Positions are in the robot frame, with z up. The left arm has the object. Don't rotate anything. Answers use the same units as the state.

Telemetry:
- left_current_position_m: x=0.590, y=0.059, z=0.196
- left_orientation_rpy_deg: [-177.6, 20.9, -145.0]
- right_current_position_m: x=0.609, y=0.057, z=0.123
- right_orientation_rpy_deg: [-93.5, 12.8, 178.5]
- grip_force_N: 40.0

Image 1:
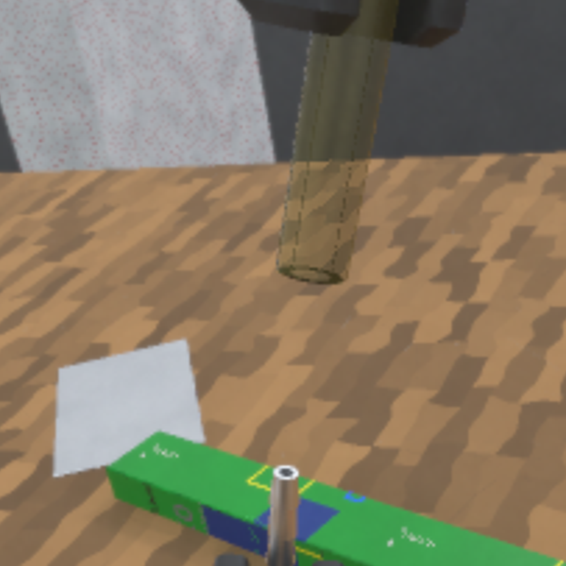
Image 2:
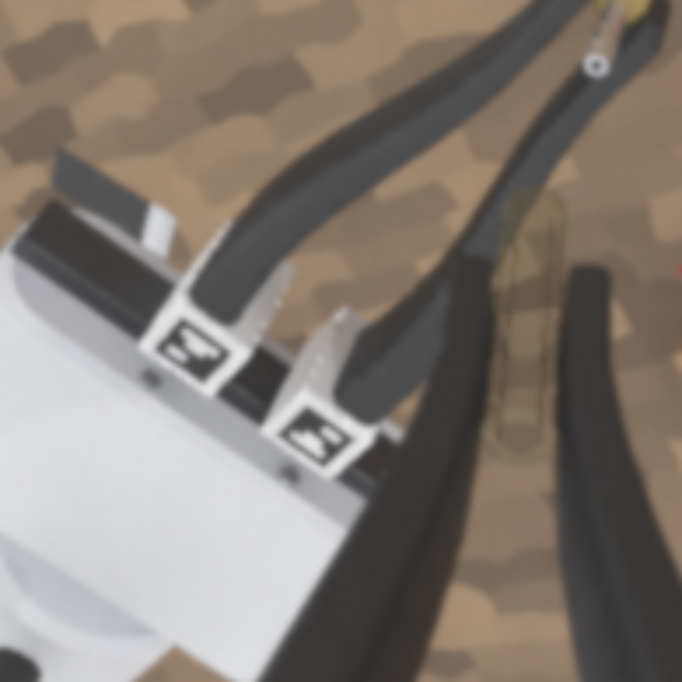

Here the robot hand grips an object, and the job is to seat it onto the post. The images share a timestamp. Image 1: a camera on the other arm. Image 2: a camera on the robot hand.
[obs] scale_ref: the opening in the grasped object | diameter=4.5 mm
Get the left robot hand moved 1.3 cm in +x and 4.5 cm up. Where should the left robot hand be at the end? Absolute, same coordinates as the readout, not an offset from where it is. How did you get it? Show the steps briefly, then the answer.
Now at x=0.590, y=0.059, z=0.196
Move by x=0.013, y=0.000, z=0.045
x: 0.590 + 0.013 = 0.603
y: 0.059 + 0.000 = 0.059
z: 0.196 + 0.045 = 0.241
So: x=0.603, y=0.059, z=0.241
